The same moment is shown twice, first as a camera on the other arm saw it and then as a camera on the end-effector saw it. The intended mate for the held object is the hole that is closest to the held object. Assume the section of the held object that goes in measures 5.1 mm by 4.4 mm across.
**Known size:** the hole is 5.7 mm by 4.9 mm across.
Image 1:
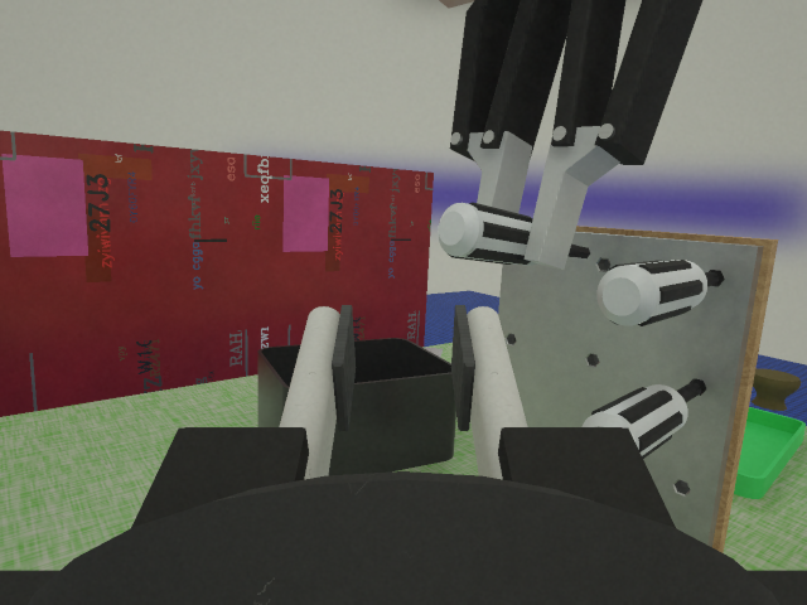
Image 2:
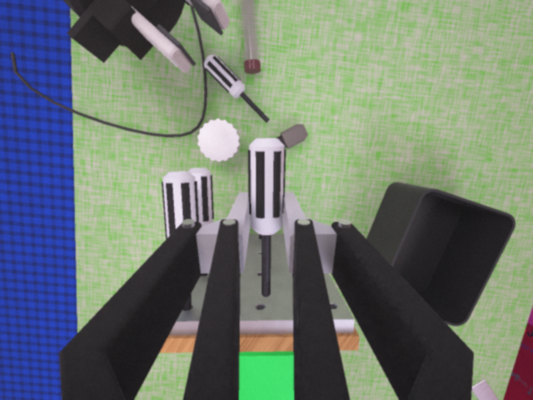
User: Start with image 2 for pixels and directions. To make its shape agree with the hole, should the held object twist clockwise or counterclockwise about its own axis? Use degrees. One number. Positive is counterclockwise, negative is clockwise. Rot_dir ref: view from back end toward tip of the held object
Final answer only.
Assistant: 1
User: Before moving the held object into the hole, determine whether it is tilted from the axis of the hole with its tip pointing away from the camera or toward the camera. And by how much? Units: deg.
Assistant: 7 degrees away
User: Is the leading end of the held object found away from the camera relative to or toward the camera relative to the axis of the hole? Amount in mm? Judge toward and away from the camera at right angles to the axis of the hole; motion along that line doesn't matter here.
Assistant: 5 mm toward
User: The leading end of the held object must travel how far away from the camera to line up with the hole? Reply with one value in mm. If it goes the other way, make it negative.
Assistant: 5
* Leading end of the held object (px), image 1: [585, 253]
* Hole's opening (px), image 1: [603, 264]
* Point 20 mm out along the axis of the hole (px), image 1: [580, 267]
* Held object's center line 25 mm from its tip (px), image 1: [553, 247]
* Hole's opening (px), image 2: [260, 306]
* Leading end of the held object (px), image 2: [265, 294]
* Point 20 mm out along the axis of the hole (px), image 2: [259, 274]
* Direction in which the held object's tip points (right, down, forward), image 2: [-0.01, 0.96, 0.29]
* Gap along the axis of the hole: 11 mm
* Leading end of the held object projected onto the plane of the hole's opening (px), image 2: [266, 311]
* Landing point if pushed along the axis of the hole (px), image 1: [597, 252]
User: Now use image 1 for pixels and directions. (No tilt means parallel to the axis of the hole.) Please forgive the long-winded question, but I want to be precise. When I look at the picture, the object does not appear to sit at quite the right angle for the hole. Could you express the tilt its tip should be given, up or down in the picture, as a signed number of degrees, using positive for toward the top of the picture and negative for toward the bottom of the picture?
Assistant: +7°
